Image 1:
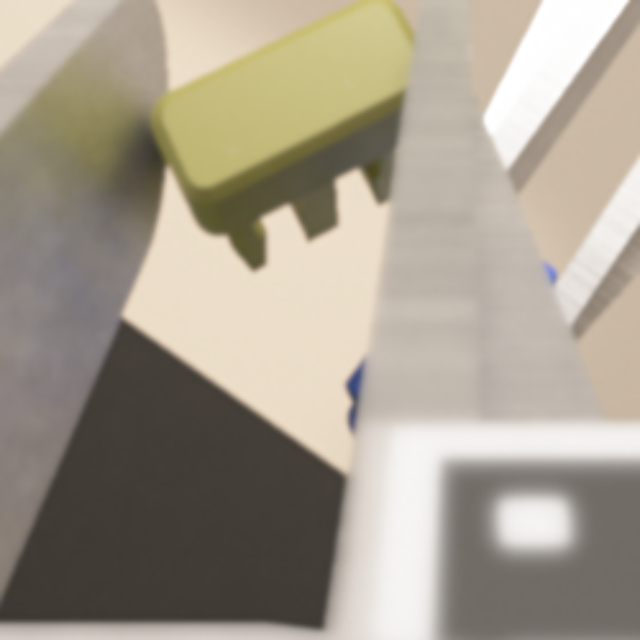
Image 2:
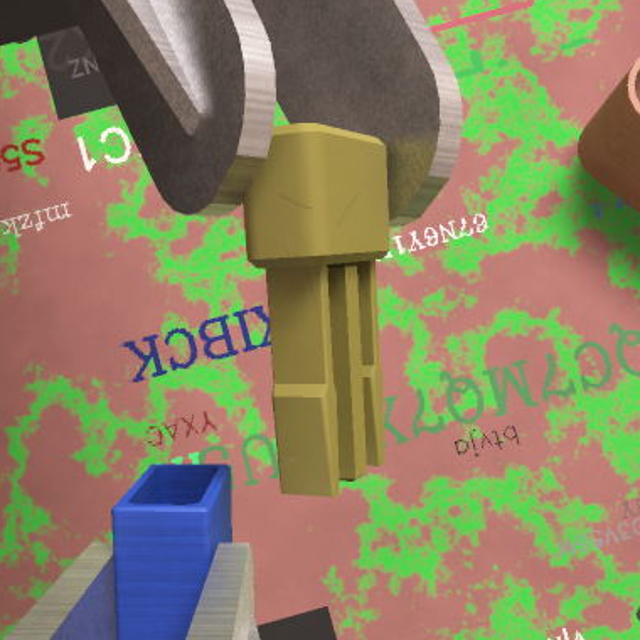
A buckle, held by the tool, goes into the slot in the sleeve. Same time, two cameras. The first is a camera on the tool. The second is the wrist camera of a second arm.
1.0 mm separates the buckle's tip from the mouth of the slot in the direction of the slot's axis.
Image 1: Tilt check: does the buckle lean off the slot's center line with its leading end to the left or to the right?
Left
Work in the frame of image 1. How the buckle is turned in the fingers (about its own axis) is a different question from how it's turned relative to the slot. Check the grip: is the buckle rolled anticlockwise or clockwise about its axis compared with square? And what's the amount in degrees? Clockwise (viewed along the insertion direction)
Anticlockwise, 28.8 degrees
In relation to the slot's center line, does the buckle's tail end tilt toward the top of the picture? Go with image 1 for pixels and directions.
No
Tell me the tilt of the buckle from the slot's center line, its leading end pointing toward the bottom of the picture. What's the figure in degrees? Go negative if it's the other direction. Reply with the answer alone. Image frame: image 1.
-1.5
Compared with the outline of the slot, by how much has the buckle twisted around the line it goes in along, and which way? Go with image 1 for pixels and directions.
Clockwise, 23.7°.
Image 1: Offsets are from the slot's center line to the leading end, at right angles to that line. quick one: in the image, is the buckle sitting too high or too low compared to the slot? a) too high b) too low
a
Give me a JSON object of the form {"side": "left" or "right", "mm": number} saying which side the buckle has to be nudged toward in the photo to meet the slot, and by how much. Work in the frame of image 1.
{"side": "right", "mm": 15.2}
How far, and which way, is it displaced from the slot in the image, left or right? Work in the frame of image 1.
15.2 mm left
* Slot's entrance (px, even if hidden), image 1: (453, 328)
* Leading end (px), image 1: (309, 206)
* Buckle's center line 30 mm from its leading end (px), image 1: (298, 126)
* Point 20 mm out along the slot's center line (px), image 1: (453, 288)
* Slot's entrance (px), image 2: (176, 483)
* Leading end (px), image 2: (335, 477)
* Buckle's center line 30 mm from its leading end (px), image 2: (321, 224)
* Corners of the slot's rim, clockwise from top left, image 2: (158, 465), (220, 465), (198, 505), (125, 504)
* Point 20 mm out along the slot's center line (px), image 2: (172, 319)
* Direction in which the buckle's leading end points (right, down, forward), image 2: [0.06, 0.98, 0.20]
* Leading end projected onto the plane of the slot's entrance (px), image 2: (335, 485)
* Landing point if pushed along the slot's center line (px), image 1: (310, 209)
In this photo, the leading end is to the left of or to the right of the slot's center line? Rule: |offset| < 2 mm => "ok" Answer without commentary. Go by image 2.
Right
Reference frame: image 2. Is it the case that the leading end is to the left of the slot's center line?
No
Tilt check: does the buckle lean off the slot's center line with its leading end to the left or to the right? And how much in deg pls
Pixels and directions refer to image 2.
Right, 3.6 degrees
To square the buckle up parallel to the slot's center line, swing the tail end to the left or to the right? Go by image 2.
Right
